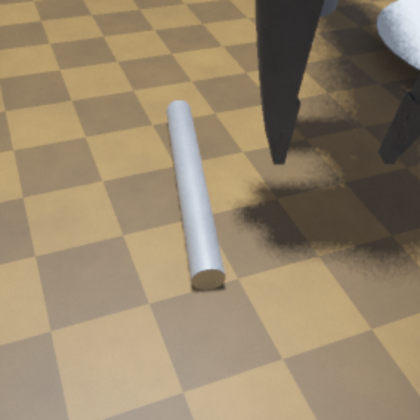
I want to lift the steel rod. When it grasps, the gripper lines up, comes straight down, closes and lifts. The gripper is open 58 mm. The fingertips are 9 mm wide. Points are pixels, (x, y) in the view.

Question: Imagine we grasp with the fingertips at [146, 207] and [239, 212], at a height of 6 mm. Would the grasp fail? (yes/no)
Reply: no
